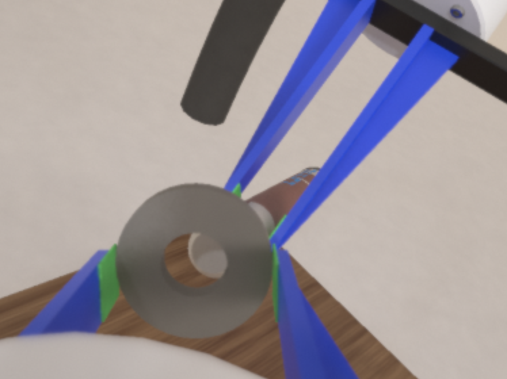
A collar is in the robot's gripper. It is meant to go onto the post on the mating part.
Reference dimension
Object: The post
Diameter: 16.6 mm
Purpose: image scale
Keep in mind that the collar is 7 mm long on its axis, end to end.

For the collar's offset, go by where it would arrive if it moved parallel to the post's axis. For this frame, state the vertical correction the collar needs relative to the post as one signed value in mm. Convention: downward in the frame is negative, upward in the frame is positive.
-1.8 mm
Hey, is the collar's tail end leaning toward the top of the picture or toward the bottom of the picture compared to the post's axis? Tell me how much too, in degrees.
down, 1°
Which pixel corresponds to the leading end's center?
(196, 257)
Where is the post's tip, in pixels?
(210, 252)
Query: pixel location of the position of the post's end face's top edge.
(210, 232)
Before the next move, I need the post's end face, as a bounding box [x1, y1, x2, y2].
[191, 232, 230, 273]
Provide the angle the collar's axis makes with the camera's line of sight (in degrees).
18°
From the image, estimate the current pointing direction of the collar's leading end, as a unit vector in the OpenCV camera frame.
[0.01, -0.23, 0.97]
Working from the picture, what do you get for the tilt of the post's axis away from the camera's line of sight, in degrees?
28°
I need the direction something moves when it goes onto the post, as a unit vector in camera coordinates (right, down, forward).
[0.35, -0.20, 0.91]
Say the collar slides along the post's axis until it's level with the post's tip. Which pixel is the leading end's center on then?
(212, 247)
